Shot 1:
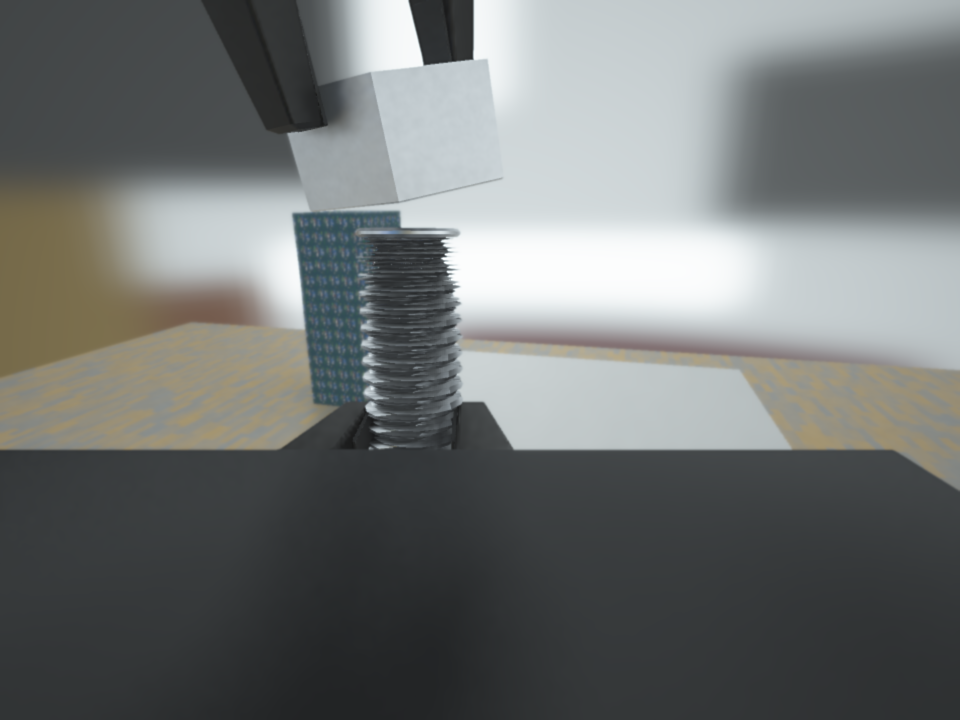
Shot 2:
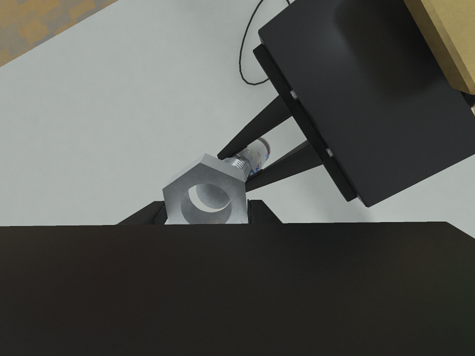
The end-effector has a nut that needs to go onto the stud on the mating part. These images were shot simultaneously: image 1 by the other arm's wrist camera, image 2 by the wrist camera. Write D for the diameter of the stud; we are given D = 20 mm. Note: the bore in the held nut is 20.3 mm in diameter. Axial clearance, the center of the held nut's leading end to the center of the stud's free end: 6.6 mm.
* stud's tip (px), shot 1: [408, 228]
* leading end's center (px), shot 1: [411, 189]
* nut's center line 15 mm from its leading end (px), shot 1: [392, 96]
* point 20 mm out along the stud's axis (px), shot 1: [405, 110]
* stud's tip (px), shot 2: [213, 191]
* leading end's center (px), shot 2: [210, 192]
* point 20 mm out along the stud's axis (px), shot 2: [197, 206]
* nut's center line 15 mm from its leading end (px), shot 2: [206, 205]
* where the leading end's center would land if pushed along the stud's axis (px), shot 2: [215, 187]
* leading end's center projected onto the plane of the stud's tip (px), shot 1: [412, 228]

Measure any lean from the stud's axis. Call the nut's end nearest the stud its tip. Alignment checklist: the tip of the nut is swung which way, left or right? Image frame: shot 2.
left

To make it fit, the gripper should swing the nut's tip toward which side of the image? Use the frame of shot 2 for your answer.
Right

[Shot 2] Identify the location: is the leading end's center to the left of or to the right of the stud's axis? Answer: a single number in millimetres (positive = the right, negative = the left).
+0.8

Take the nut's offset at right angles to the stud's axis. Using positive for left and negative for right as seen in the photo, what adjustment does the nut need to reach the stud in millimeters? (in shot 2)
+0.8 mm

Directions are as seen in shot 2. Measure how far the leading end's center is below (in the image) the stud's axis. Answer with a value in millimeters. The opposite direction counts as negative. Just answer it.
-1.7

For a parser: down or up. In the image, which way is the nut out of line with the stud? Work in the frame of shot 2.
up

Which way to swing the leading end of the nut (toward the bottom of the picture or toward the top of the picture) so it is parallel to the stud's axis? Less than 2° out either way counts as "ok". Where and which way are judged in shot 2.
ok
